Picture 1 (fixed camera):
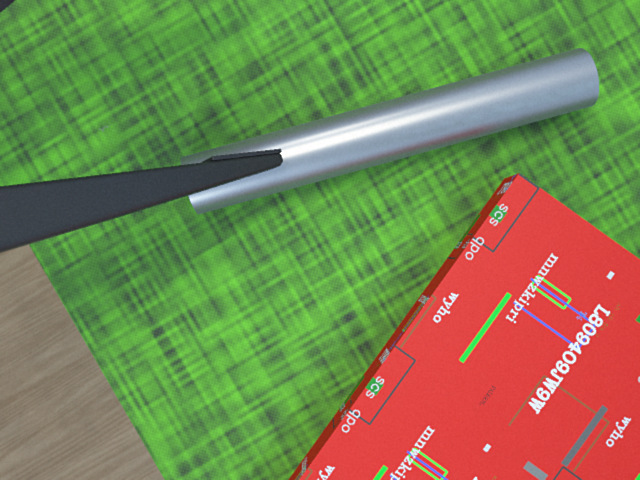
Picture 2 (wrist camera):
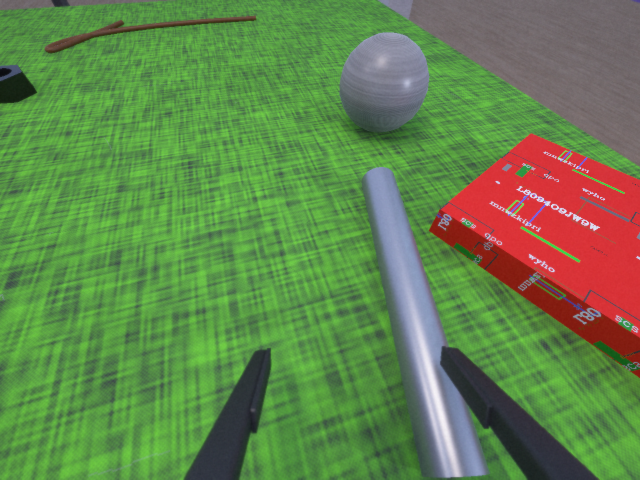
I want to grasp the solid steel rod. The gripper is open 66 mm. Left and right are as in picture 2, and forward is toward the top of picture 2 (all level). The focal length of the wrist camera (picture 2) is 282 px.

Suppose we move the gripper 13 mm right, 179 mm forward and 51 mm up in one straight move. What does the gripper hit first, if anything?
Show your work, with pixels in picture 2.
Path of the gripper's tip: (356, 355) to (363, 38)
Height above the table: 32 mm to 84 mm
Nothing is in the way.
Answer: Nothing
